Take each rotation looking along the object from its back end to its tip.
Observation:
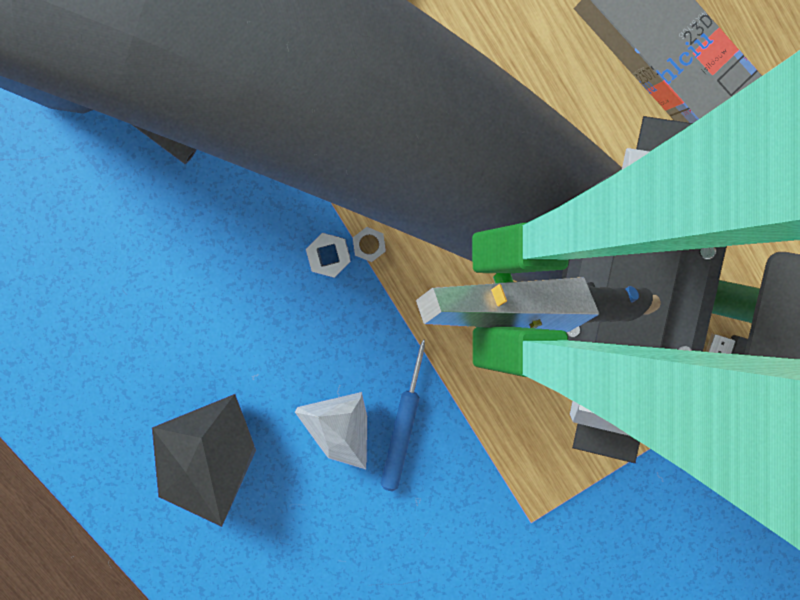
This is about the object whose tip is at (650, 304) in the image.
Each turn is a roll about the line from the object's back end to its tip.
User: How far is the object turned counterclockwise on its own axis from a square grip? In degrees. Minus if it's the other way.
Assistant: +27
